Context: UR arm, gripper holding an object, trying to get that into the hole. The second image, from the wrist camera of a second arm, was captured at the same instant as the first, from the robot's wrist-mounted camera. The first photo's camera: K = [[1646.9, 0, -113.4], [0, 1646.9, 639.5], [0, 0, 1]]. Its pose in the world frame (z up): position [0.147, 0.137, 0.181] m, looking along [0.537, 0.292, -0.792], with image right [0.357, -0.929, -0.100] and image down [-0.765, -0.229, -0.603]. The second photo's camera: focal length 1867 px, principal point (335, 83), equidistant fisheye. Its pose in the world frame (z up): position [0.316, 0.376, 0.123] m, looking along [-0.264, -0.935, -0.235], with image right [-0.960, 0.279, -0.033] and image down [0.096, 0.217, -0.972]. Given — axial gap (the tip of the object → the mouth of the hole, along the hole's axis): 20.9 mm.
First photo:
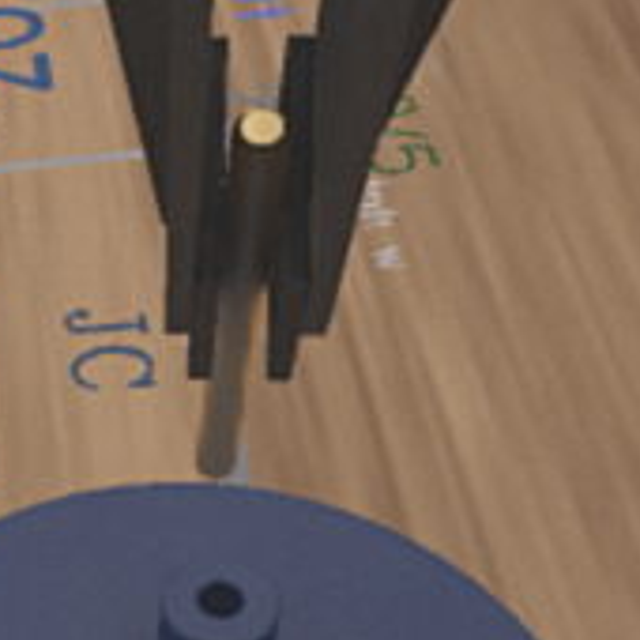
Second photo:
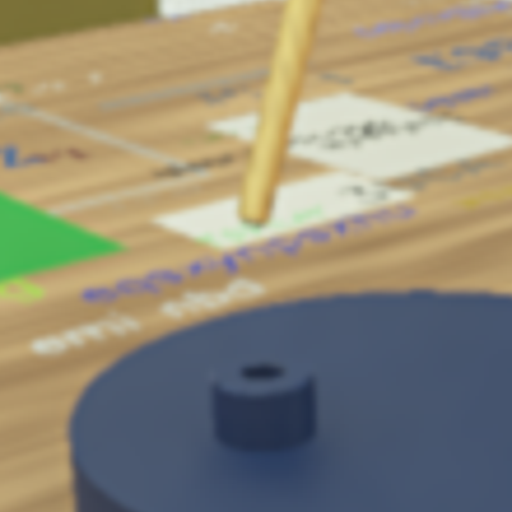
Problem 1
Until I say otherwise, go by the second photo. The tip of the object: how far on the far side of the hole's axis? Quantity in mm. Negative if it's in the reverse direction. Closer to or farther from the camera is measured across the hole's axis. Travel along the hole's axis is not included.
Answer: -2

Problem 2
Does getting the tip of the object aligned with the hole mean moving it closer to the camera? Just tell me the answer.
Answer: no

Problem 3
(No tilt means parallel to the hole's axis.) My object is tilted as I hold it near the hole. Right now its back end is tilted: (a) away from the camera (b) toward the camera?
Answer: a

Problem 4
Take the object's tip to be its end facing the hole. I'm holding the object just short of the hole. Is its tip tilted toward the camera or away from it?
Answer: Toward the camera.

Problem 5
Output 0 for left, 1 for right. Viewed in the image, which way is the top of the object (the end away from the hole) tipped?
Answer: 1
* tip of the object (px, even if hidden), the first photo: (214, 463)
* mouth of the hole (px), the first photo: (220, 598)
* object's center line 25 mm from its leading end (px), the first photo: (231, 346)
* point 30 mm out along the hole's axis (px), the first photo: (238, 411)
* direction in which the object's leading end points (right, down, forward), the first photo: [0.13, 0.32, 0.94]
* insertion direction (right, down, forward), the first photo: [0.10, 0.60, 0.79]
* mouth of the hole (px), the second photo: (262, 371)
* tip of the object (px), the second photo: (251, 224)
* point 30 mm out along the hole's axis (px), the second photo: (251, 148)
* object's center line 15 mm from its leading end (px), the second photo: (279, 107)
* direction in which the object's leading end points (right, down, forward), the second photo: [-0.23, 0.97, 0.07]
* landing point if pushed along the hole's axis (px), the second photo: (259, 378)
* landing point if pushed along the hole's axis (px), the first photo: (204, 588)
